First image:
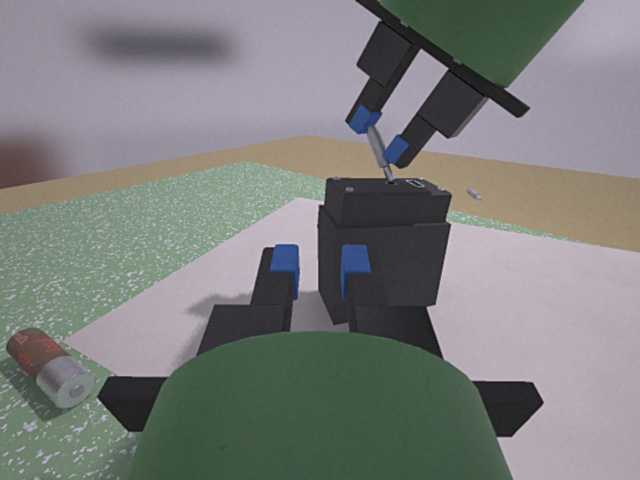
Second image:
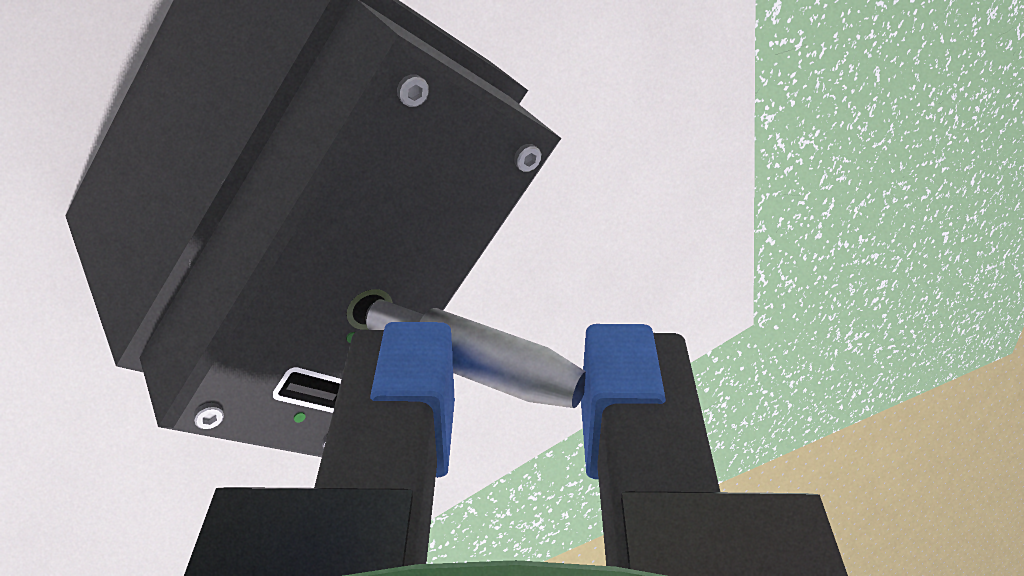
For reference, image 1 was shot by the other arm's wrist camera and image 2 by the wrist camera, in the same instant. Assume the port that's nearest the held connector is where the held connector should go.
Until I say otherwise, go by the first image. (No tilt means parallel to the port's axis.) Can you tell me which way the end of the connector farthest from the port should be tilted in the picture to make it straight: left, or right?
Right
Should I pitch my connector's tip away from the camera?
Yes.
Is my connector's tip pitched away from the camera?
No.
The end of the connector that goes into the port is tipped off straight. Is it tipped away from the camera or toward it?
toward
